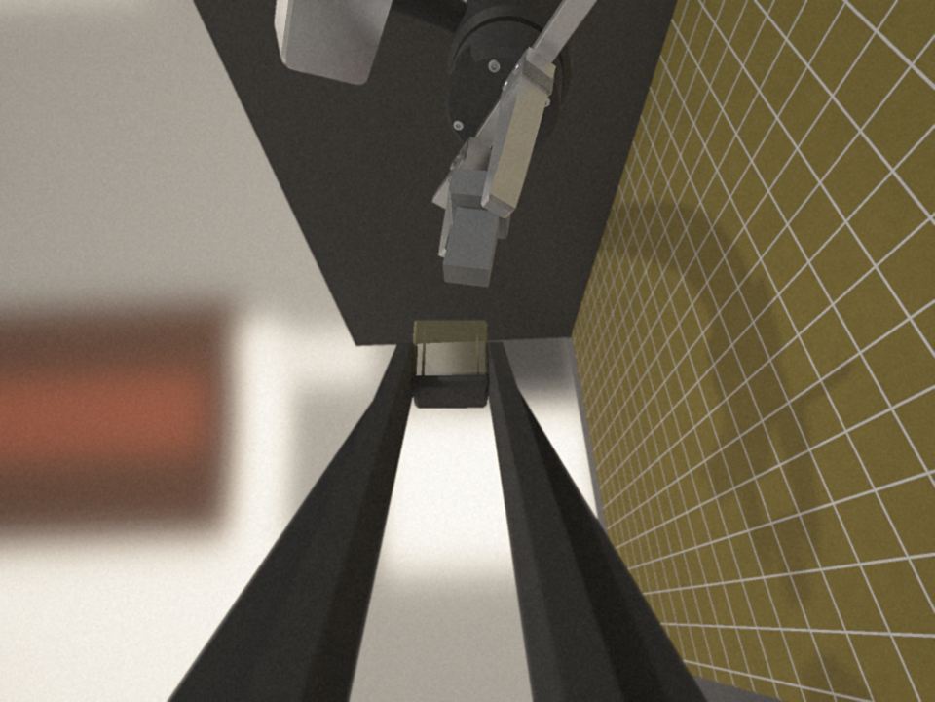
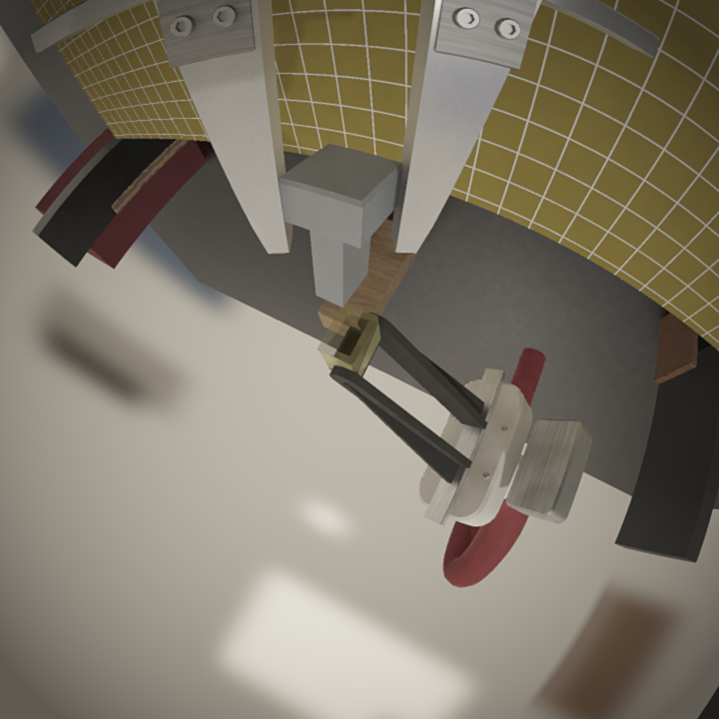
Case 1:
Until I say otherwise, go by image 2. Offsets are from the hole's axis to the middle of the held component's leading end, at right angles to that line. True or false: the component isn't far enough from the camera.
False
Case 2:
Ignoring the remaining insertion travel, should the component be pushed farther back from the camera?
No.
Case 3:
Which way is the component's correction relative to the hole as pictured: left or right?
Left
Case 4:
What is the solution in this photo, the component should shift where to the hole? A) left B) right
A
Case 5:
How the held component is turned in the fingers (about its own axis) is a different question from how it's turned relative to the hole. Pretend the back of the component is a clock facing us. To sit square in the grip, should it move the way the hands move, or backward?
It should move backward, 30°.
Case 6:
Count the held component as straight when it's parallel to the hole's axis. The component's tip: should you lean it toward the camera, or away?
away
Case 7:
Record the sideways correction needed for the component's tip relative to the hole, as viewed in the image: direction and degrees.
Right, 11°
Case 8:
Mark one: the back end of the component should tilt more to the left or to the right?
left
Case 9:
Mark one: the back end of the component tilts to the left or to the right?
right
